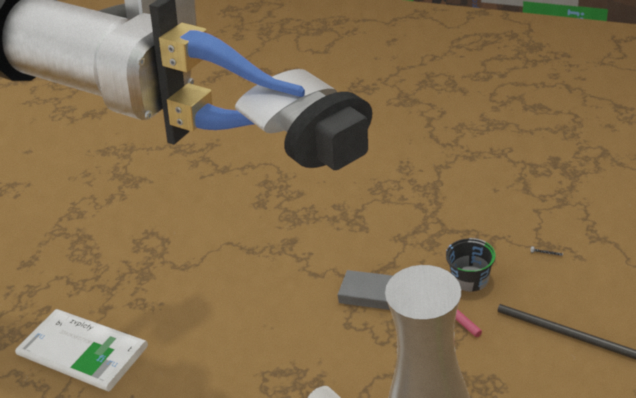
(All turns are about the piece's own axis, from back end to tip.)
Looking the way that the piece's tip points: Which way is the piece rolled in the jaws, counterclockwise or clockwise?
Clockwise

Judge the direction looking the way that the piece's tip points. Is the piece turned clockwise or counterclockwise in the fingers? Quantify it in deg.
6° clockwise
